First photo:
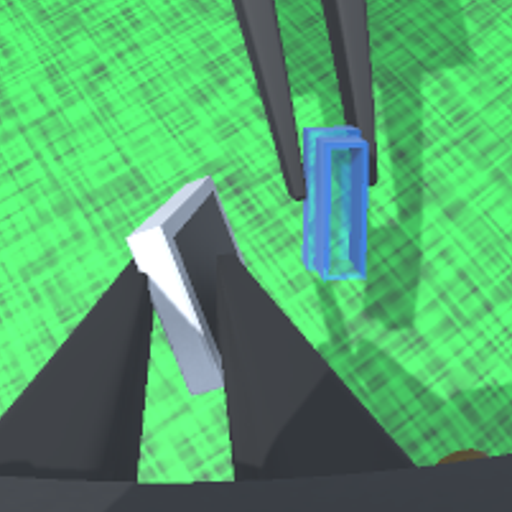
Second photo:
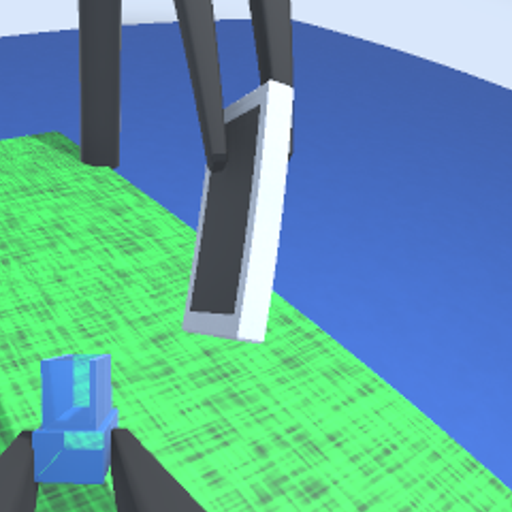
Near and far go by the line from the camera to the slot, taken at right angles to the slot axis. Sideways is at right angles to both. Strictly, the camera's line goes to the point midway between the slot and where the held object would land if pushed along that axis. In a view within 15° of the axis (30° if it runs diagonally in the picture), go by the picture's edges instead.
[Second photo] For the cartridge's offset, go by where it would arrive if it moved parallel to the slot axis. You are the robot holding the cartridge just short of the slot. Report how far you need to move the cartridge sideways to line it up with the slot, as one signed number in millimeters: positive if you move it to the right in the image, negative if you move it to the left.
-30.7 mm
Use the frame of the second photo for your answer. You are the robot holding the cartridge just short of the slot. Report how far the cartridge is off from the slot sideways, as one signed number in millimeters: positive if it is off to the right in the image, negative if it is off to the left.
+30.7 mm
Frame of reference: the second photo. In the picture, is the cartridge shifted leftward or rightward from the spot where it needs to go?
It's shifted rightward.
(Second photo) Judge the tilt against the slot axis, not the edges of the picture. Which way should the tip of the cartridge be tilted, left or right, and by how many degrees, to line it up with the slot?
Right, 11 degrees
